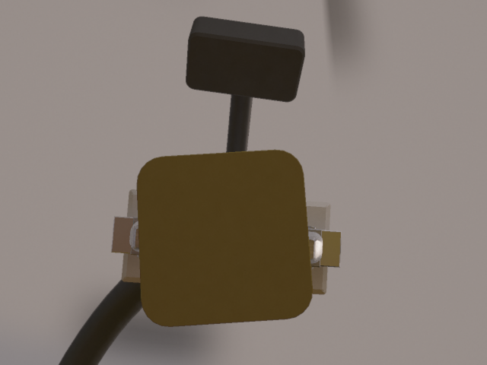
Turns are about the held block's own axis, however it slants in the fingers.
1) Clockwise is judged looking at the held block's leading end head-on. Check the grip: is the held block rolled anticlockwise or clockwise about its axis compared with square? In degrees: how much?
Anticlockwise, 7 degrees
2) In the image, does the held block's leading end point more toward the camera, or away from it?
Toward
